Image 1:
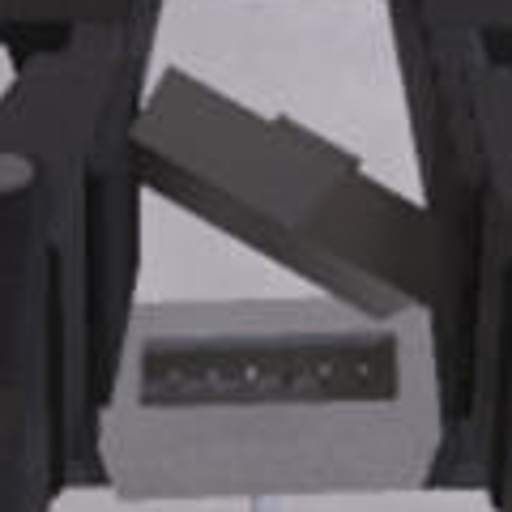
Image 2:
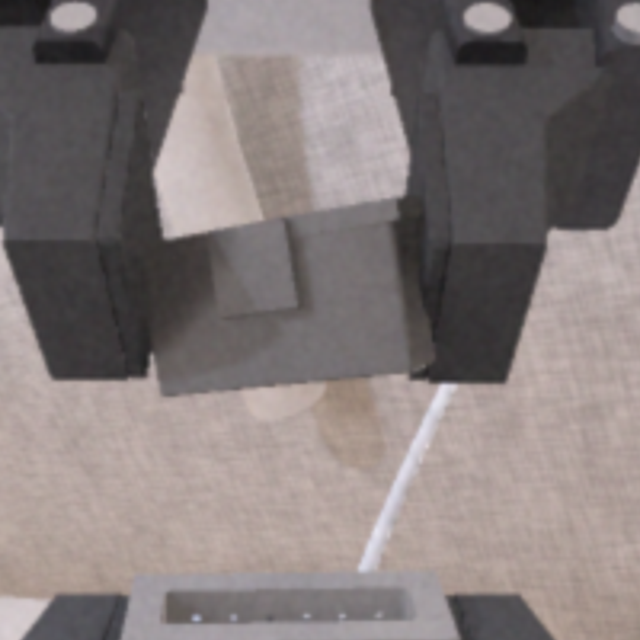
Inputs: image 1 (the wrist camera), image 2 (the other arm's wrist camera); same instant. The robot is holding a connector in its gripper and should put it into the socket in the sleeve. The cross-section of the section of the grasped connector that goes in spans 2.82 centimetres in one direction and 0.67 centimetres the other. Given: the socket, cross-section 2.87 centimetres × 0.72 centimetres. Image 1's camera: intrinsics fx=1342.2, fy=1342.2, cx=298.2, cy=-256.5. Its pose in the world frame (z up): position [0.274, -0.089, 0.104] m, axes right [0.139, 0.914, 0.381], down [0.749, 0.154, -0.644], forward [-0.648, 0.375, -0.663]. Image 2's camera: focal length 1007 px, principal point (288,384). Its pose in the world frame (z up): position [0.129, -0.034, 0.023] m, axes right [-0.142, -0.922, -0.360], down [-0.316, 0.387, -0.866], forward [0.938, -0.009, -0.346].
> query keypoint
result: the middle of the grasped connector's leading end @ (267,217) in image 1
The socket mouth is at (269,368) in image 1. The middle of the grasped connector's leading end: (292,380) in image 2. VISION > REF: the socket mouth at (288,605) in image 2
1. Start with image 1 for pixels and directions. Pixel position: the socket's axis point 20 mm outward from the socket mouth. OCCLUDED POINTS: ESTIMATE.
(270,306)

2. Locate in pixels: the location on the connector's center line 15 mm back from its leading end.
(295,185)

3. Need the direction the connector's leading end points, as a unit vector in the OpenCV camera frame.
[-0.18, 0.49, 0.85]

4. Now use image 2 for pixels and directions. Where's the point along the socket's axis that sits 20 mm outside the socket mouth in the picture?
(288,442)

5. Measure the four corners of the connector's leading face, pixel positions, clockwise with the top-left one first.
(158,398), (191,386), (437,360), (414,373)

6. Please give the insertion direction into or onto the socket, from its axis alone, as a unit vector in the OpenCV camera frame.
[0.00, 0.95, 0.32]

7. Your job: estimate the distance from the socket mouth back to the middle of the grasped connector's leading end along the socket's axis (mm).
28.9 mm

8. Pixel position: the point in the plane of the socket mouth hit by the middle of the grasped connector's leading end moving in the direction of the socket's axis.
(291,631)

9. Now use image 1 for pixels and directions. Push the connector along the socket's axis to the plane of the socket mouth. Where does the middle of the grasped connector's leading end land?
(267,317)

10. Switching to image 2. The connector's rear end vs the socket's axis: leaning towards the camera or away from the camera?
away

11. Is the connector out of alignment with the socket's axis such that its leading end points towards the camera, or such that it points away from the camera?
towards

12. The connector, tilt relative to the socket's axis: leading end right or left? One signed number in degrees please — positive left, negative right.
-9.6

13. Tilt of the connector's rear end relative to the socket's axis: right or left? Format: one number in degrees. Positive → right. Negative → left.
-9.6

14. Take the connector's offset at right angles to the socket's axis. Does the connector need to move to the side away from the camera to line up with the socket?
Yes

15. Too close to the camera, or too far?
Too close.

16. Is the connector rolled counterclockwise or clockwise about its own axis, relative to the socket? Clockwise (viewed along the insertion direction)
clockwise

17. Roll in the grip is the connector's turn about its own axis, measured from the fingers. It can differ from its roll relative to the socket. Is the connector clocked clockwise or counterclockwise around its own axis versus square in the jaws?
clockwise

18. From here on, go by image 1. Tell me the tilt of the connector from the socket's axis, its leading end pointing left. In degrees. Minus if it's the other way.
9.4

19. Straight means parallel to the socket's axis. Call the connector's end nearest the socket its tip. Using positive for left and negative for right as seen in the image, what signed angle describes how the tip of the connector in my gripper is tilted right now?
9.4°
